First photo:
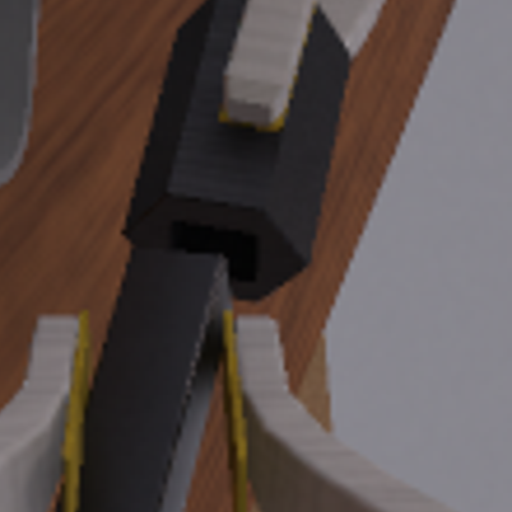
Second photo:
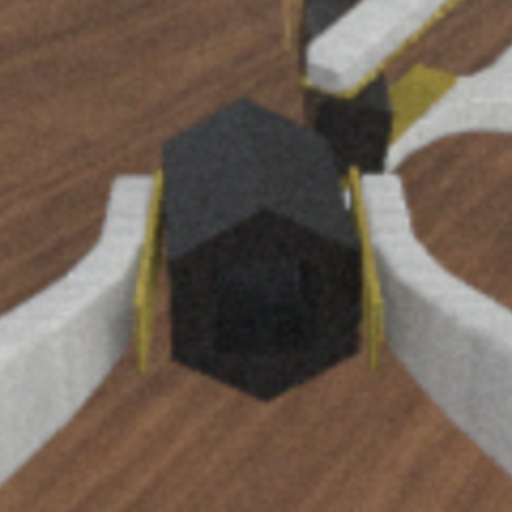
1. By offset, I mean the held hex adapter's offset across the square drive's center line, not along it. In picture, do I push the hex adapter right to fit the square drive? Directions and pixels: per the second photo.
Yes
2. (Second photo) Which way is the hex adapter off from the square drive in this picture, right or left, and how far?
Left, 13.0 mm
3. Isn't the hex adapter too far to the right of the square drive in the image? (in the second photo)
No
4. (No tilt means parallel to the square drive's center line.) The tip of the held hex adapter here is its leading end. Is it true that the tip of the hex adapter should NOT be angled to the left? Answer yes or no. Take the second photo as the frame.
yes
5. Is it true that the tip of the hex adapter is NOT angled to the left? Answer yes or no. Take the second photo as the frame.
no
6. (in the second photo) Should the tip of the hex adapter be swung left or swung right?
It should be swung right.
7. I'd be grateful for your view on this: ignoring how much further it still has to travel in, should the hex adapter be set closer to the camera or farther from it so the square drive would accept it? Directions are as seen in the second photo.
farther
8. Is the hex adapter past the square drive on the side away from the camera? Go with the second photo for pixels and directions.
No
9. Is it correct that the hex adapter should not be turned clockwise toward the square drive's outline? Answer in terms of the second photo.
No
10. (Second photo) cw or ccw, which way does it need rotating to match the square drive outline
cw
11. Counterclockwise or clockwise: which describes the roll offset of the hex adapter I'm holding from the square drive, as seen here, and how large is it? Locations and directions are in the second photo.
Counterclockwise, 7°.
